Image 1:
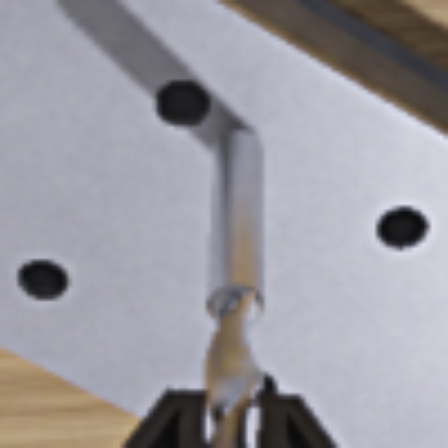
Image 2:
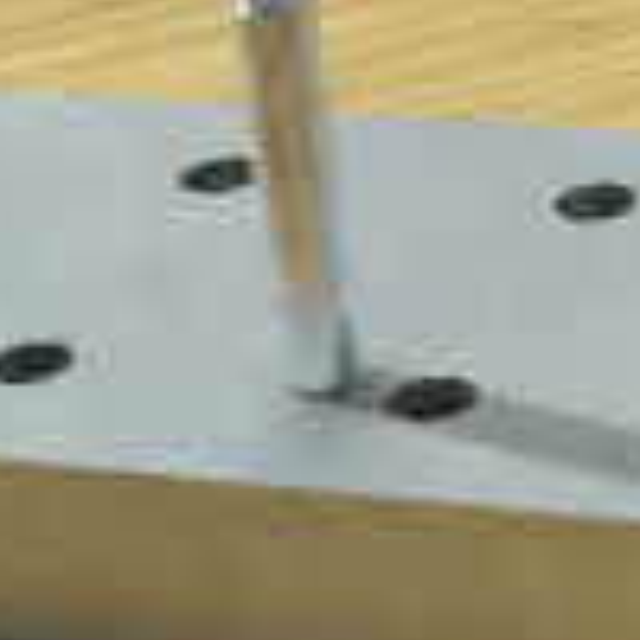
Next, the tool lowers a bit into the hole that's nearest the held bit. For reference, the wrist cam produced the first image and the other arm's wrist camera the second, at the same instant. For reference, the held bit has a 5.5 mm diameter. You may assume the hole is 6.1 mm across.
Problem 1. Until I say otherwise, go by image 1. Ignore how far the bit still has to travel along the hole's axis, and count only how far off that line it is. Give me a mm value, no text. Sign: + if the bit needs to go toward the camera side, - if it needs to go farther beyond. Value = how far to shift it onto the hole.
5.4

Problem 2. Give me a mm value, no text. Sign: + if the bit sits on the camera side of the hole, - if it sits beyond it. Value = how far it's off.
-5.4

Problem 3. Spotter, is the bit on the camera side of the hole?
No

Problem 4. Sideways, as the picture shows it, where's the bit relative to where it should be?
Too far right

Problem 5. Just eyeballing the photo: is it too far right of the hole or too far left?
It's too far right.
